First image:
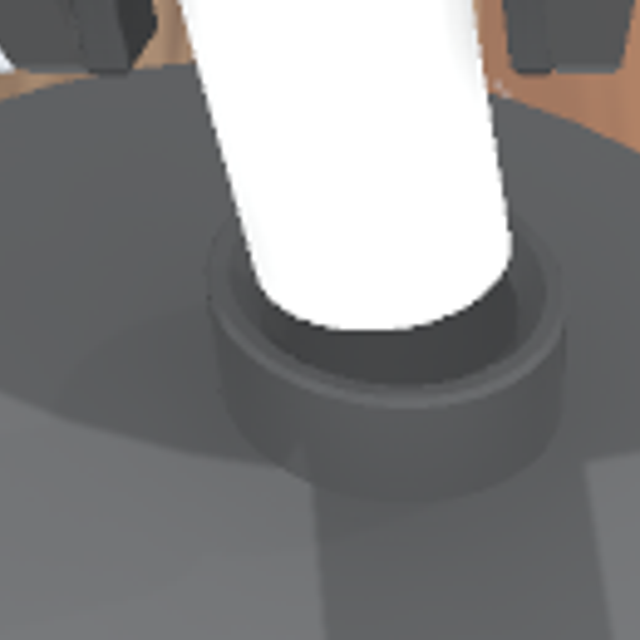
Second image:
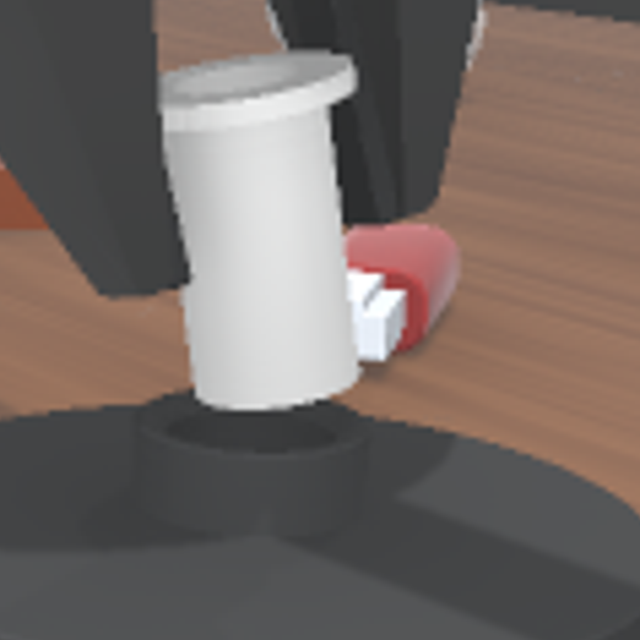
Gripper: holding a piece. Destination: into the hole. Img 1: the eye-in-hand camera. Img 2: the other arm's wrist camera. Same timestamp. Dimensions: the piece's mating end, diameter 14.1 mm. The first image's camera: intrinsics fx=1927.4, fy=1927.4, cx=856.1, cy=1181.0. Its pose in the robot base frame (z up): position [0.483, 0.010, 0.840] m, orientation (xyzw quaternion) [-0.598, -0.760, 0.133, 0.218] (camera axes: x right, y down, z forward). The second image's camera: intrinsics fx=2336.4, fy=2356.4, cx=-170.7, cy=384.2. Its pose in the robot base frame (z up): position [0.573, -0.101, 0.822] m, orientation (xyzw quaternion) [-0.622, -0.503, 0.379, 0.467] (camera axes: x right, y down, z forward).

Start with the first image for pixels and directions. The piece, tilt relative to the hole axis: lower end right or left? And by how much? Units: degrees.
right, 9°
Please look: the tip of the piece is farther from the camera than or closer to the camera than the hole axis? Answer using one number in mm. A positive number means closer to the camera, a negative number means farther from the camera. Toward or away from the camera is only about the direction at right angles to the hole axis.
+3.4
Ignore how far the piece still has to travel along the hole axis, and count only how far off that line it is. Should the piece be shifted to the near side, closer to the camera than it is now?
No
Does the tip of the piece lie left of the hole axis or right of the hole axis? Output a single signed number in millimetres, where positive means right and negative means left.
-0.3
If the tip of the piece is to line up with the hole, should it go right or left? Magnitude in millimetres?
right, 0.3 mm
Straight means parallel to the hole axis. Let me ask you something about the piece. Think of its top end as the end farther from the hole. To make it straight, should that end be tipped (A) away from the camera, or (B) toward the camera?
B
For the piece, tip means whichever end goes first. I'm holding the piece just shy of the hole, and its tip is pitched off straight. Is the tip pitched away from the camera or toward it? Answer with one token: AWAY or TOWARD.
TOWARD
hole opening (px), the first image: [389, 277]
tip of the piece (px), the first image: [383, 252]
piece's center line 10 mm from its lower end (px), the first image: [343, 71]
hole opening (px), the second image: [251, 418]
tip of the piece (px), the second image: [276, 381]
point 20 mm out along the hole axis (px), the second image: [262, 194]
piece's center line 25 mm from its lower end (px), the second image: [239, 97]
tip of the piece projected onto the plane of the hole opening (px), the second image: [274, 428]
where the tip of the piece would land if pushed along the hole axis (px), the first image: [386, 316]
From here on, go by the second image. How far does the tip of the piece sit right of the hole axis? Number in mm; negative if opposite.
+2.0
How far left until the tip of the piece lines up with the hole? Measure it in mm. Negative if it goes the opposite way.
+2.0
